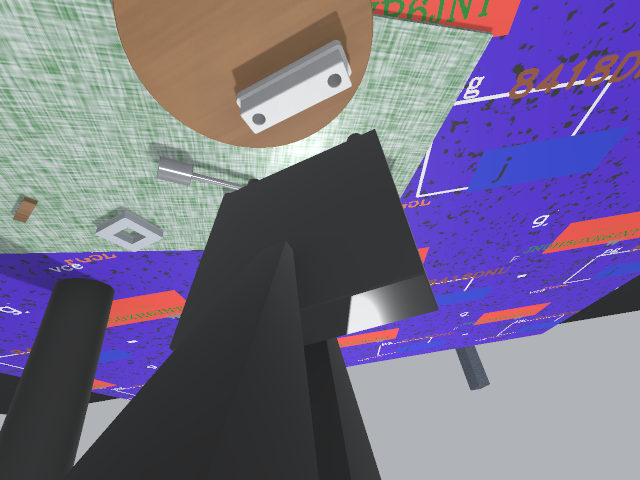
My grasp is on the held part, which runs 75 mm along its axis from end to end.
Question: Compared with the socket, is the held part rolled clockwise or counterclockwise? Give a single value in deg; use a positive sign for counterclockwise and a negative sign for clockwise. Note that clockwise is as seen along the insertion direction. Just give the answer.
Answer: 0
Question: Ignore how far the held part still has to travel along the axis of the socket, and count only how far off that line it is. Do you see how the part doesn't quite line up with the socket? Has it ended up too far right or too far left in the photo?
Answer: It's ended up too far left.
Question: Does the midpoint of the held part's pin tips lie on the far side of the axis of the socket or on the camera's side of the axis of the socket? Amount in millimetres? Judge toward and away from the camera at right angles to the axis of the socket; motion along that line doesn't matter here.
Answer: camera's side, 9.0 mm
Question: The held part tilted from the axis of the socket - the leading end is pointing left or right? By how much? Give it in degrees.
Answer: right, 6°
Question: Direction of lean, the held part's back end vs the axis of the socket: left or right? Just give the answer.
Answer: left
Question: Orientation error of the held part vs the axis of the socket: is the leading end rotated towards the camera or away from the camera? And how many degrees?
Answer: away, 15°
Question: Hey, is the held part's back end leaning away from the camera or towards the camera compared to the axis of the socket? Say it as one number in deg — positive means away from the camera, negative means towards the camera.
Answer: -15
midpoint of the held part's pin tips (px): [303, 163]
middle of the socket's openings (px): [295, 100]
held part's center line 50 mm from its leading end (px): [299, 252]
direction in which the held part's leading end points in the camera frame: [-0.02, -0.67, 0.74]
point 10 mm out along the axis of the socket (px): [297, 112]
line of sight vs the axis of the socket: 33°
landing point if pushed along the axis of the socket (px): [290, 84]
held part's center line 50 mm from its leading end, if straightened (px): [320, 275]
